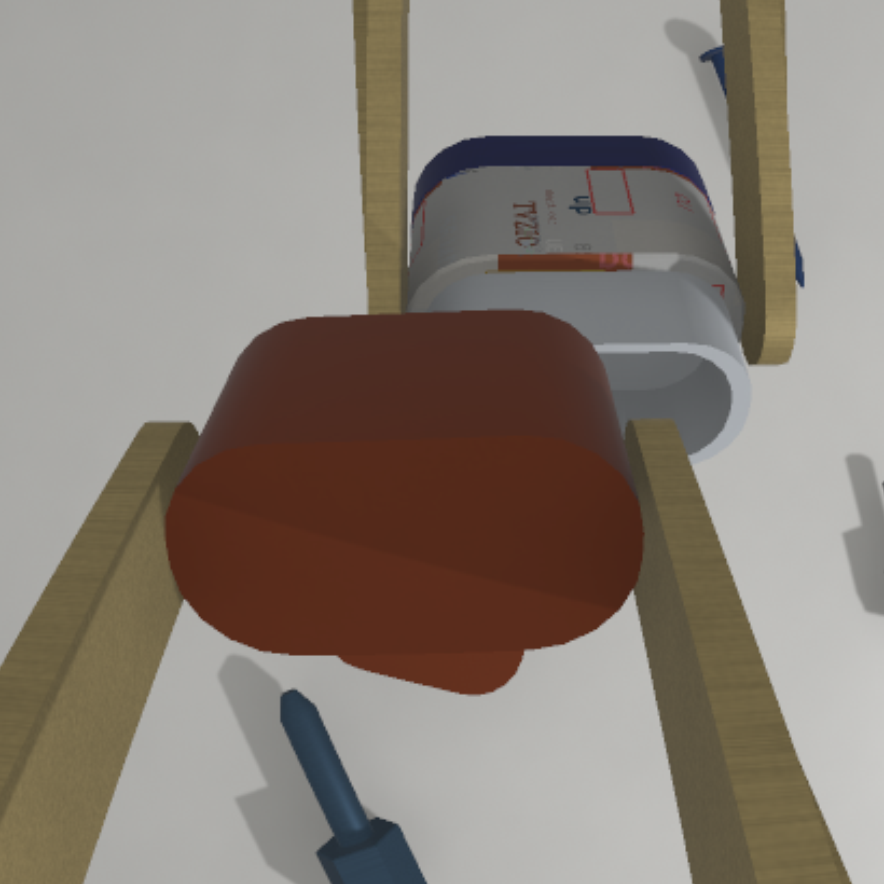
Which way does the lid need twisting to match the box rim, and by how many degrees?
Clockwise, 2°
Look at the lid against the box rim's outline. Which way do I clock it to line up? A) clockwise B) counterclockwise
A
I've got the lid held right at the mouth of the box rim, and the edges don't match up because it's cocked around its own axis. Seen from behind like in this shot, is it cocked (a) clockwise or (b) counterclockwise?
b
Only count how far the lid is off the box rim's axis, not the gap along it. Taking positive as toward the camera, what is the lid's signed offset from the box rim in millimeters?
+8.4 mm
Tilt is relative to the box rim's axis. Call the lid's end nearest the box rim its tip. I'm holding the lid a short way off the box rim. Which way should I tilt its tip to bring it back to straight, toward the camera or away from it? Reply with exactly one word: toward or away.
toward
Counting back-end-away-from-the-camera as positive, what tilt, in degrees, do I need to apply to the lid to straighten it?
15 degrees
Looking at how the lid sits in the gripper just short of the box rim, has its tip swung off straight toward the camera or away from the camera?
Its tip has swung 15° away from the camera.
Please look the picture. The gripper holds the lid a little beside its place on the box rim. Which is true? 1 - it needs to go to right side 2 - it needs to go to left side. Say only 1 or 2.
1
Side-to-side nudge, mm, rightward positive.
23.1 mm
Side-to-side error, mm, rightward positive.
-23.1 mm
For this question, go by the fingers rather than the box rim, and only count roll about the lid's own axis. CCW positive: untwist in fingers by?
-2°
